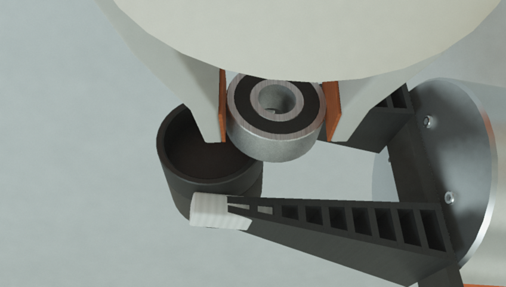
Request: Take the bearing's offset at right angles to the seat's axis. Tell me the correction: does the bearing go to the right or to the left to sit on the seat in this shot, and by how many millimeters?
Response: To the left, 21.3 millimeters
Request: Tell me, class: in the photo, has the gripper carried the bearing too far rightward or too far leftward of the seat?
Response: It has carried it too far rightward.
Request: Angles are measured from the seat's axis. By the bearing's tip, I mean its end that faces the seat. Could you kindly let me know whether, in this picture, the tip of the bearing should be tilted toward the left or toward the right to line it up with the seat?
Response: The tip should be tilted toward the right.
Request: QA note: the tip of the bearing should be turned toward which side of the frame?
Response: Right
